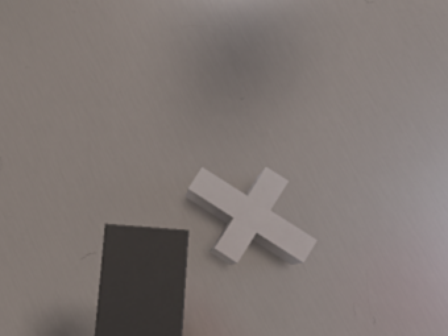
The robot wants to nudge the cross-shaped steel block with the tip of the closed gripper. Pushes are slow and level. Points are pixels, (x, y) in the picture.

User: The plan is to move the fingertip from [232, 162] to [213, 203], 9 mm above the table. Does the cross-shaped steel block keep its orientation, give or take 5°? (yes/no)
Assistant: no
